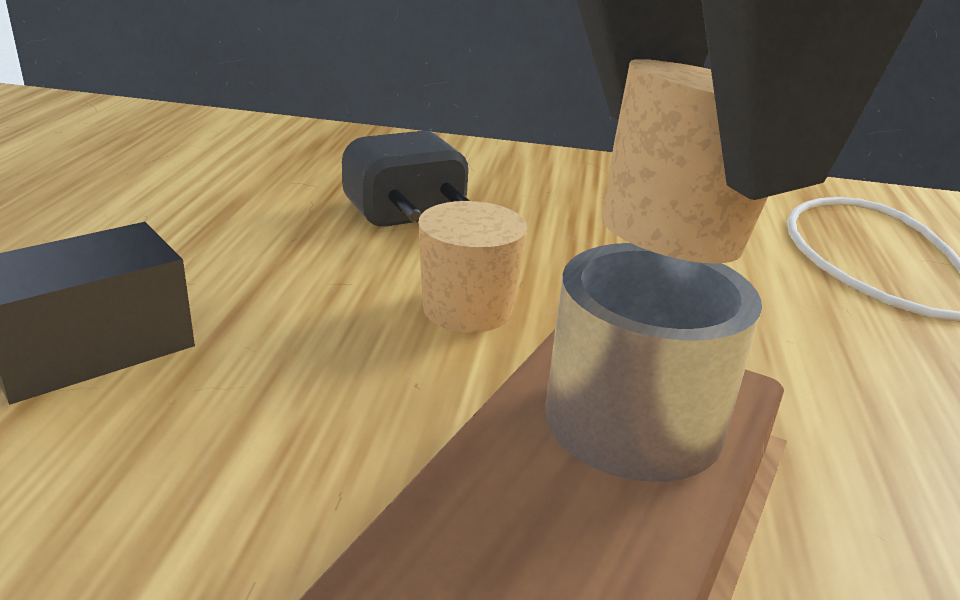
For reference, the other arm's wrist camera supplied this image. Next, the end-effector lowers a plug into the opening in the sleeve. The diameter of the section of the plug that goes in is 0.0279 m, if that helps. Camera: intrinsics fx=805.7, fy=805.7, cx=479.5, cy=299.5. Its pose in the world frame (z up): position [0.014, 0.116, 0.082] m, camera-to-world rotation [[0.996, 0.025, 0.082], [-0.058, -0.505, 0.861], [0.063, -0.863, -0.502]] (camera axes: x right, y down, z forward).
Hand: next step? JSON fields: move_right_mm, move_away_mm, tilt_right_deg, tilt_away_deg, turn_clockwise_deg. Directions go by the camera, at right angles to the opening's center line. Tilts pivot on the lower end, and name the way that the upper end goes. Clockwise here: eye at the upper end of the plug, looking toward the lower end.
{"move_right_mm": 0.0, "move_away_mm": -5.4, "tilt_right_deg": -5, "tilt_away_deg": -6, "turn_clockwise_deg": 0}

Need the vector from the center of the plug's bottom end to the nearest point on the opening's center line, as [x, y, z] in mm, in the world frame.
[-1.8, -5.1, 0.0]

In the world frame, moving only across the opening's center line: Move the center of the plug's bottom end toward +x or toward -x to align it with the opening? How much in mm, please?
1.8 mm -x

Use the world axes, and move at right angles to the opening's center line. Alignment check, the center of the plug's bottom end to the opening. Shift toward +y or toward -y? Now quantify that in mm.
5.1 mm -y

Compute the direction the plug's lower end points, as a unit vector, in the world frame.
[-0.13, -0.07, -0.99]

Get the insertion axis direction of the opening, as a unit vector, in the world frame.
[0.00, 0.00, -1.00]

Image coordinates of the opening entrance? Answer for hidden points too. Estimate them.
(660, 286)

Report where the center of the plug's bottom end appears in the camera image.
(671, 233)

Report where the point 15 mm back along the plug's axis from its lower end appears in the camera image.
(695, 152)

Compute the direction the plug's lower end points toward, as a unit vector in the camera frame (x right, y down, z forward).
[-0.18, 0.89, 0.42]

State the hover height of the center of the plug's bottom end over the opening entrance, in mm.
8.1

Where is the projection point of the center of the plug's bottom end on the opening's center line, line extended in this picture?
(668, 245)

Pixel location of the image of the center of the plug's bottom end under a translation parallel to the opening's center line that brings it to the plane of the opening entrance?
(663, 273)
